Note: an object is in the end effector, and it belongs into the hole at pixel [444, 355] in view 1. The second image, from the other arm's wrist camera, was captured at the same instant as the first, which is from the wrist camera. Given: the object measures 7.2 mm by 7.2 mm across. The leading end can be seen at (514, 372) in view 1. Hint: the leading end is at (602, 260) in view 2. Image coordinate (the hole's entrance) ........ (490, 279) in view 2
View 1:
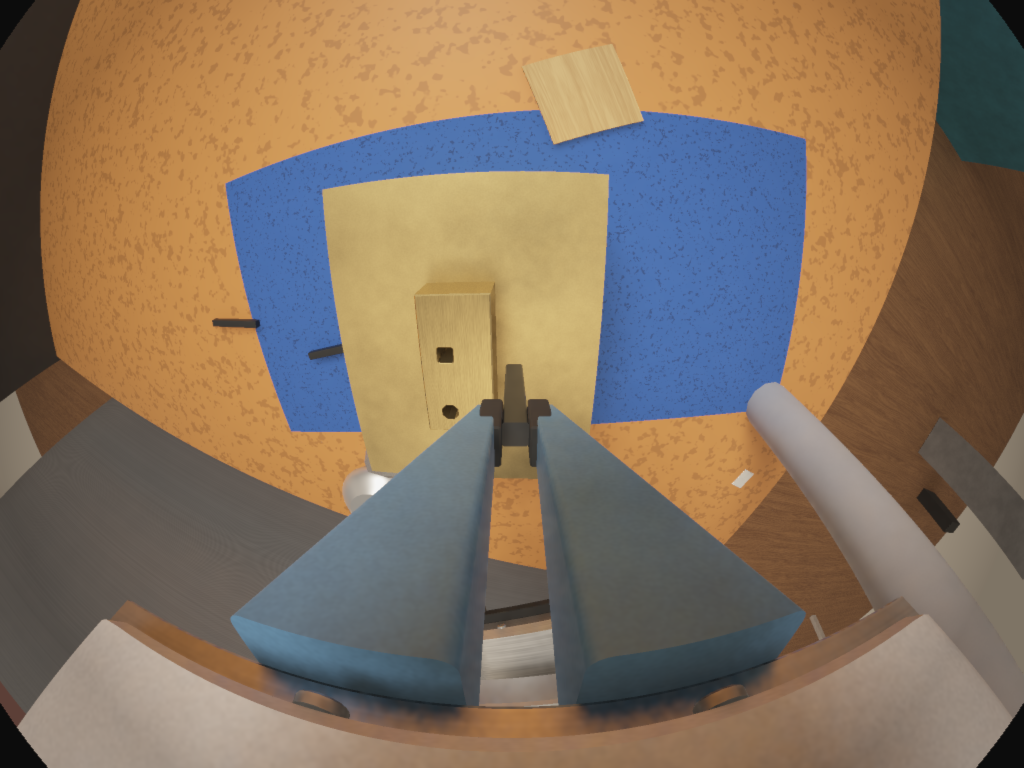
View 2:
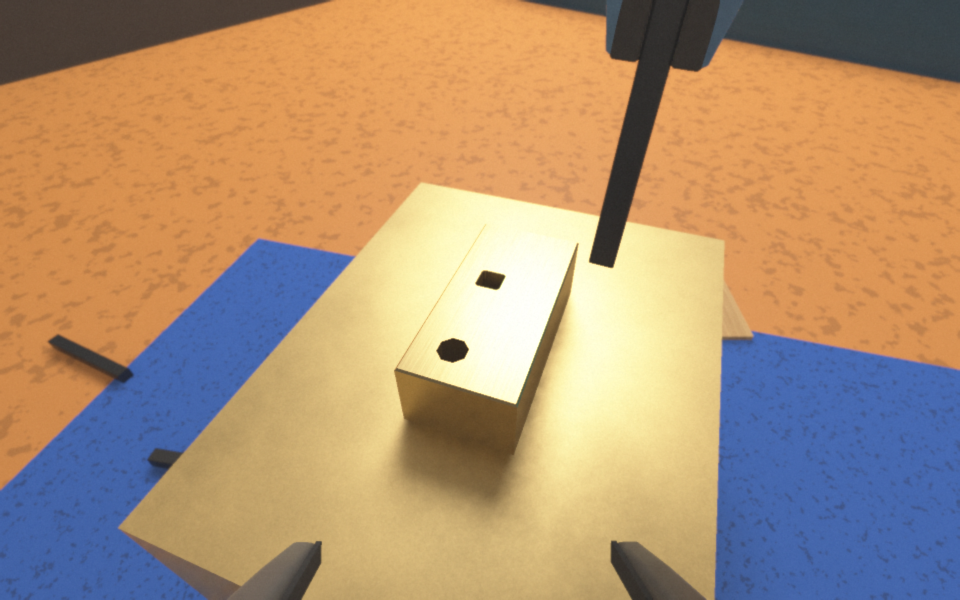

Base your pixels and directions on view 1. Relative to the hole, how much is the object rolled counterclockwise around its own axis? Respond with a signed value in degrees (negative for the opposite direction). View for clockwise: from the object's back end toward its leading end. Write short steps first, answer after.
Across its leading end, its midline runs from (505, 372) to (522, 372)
Matched to the hole, that would run from (505, 372) to (522, 372)
So it's rolled about 0°
Final answer: 0
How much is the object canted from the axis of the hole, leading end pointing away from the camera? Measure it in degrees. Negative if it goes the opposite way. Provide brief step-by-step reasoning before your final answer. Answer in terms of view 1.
If it were straight, the object would be seen about 26° from end-on
It's seen about 15° from end-on
Its back end leans 26 - 15 = 11° toward the camera, so its leading end points away from the camera
Final answer: 11
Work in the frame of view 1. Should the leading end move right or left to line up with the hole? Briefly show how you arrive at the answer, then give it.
Leading end at (514, 372), hole at (444, 355)
Gap along the axis ≈ 17.5 mm
Pushed straight in, it lands at (515, 355)
Its miss has a component of 68.0 px right
Scale that way ≈ 2.11 px/mm
Offset = 68.0 / 2.11 = 32.2 mm
Final answer: Left
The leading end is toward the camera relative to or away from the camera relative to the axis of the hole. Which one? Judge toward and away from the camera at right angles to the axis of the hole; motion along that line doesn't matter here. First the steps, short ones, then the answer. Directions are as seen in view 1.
View 1: leading end at (514, 372), hole at (444, 355)
View 2: leading end at (602, 260), hole at (490, 279)
Let g be the gap along the axis, d the offset away from view 1's camera, and s the offset to the right in view 1
s ≈ 32.3 mm
In view 1 it looks -6.5 mm out along the axis: 0.45 g + 0.88 d - 0.18 s = -6.5
In view 2 it looks 5.8 mm out along the axis: 0.75 g - 0.53 d - 0.39 s = 5.8
Solving: g = 17.6 mm, d = -9.8 mm
Final answer: Toward
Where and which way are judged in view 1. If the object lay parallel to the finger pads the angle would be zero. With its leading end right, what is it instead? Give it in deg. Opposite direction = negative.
0
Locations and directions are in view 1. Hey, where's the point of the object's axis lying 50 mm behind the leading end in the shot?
(515, 414)
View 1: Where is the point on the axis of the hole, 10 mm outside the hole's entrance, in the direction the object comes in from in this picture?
(440, 364)
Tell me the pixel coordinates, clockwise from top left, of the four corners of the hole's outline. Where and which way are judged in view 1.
(436, 347), (452, 347), (453, 363), (437, 362)
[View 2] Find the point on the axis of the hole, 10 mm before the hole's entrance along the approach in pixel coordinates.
(490, 255)
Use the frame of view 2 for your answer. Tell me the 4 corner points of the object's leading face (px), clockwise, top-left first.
(591, 252), (616, 258), (613, 269), (587, 262)
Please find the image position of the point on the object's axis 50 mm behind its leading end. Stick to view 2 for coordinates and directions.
(652, 70)
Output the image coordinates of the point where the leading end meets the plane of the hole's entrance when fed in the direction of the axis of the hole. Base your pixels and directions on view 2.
(593, 304)
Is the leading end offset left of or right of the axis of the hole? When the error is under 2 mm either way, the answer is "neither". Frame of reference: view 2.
Right
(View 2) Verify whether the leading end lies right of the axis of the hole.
Yes
